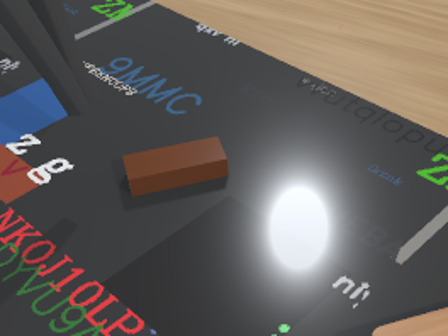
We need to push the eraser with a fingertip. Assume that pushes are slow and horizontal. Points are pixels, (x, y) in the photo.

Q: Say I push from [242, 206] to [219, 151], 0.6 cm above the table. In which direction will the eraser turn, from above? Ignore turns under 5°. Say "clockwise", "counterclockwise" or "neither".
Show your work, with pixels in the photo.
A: In the photo, it goes mostly up.
The center of mass is at [175, 165].
The push's line passes right of the center of mass.
Pushing up, right of the center of mass, turns it counterclockwise.
Answer: counterclockwise
